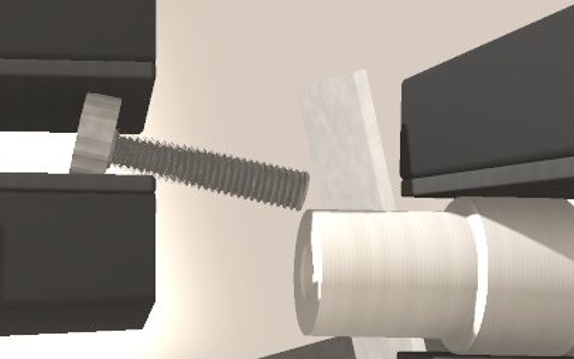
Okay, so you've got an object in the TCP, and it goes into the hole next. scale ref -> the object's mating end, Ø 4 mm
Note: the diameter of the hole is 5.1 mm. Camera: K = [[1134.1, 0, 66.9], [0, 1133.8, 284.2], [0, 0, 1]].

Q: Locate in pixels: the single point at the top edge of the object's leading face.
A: (308, 171)
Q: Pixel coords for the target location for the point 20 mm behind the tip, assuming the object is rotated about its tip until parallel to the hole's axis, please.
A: (93, 187)
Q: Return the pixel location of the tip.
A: (303, 192)
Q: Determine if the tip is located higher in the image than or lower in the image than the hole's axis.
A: higher
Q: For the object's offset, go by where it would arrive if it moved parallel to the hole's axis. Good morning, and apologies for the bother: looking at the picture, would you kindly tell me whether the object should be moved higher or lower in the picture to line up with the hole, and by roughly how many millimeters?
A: Lower, by 7.6 mm
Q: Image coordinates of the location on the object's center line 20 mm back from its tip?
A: (98, 145)
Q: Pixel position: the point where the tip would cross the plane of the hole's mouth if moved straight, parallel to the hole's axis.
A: (309, 192)
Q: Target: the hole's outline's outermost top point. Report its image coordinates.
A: (307, 245)
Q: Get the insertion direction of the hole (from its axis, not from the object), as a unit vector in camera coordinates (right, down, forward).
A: [1.00, 0.02, 0.01]
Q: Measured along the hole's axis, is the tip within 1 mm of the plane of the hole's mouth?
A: yes
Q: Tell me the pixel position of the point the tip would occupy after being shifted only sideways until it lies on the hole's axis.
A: (301, 272)
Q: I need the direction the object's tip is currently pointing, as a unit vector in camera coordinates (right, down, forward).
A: [0.98, 0.22, -0.02]
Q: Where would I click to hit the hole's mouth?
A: (306, 272)
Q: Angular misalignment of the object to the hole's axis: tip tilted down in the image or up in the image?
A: down
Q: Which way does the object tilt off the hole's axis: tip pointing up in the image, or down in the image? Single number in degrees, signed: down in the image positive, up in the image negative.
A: 12
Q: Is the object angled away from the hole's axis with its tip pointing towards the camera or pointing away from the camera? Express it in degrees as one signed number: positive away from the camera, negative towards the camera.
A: -2
